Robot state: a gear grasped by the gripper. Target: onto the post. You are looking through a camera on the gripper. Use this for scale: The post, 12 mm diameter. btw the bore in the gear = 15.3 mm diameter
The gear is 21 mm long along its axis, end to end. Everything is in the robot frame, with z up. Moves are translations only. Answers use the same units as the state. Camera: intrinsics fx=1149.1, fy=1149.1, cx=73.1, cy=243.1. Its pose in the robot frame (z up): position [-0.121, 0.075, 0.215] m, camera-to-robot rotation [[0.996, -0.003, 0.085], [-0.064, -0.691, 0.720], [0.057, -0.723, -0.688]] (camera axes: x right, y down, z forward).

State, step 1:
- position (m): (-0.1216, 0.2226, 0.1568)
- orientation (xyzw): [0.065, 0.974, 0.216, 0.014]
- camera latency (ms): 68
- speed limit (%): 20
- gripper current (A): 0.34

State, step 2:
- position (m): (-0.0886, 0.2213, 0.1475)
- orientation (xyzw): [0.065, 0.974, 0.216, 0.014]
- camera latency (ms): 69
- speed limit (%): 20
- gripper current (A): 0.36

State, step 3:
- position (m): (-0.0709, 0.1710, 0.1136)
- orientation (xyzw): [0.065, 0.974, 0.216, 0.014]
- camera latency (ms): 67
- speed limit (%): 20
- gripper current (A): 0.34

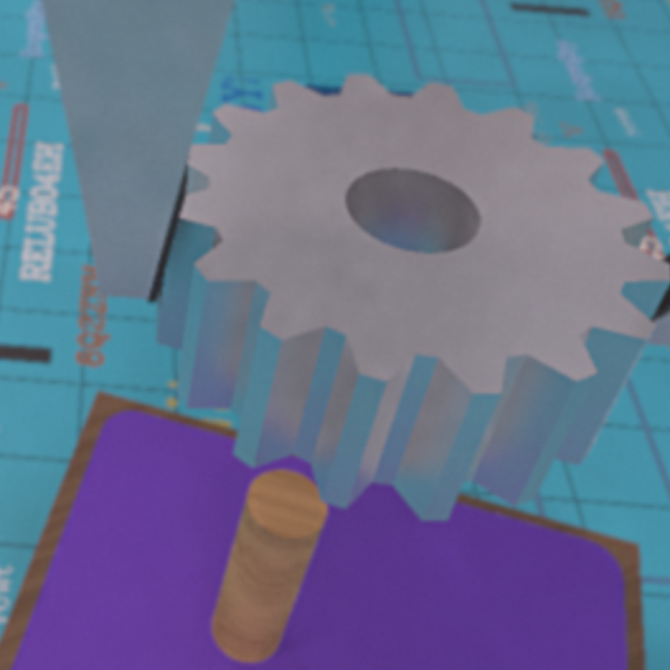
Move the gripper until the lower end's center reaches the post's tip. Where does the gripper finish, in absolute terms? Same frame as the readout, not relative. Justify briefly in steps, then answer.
Now at (-0.0709, 0.1710, 0.1136)
Move by (-0.0036, 0.0014, -0.0394)
x: -0.0709 - 0.0036 = -0.0745
y: 0.1710 + 0.0014 = 0.1724
z: 0.1136 - 0.0394 = 0.0742
Final answer: (-0.0745, 0.1724, 0.0742)

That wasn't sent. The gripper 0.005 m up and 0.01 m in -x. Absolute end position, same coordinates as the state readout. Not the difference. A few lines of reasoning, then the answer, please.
Now at (-0.0709, 0.1710, 0.1136)
Move by (-0.0100, 0.0000, 0.0050)
x: -0.0709 - 0.0100 = -0.0809
y: 0.1710 + 0.0000 = 0.1710
z: 0.1136 + 0.0050 = 0.1186
Final answer: (-0.0809, 0.1710, 0.1186)
